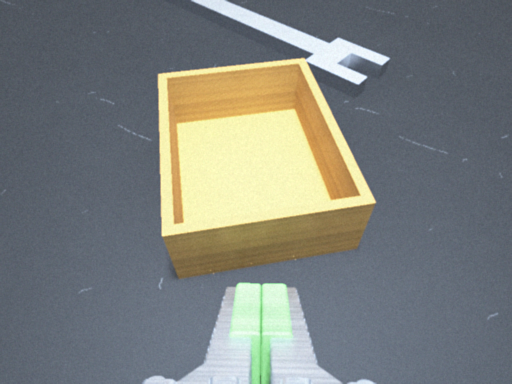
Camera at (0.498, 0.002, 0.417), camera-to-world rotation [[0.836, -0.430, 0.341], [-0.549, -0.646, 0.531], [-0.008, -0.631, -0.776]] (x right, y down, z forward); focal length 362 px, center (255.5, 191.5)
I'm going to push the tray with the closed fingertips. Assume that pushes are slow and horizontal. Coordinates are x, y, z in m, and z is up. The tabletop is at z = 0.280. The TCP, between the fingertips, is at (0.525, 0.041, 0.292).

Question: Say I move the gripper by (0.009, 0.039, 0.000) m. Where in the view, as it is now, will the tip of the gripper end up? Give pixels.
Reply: (227, 222)

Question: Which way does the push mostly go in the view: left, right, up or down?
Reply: up

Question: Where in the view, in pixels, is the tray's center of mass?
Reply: (249, 161)

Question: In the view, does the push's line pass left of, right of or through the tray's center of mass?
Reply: Left of it

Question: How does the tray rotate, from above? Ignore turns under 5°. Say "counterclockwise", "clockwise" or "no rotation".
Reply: clockwise

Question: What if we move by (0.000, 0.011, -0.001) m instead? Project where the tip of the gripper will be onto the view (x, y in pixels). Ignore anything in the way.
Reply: (244, 289)

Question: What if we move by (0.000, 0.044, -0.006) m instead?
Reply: (203, 232)

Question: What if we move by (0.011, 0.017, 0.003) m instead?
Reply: (261, 256)

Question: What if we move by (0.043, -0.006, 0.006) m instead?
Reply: (367, 255)
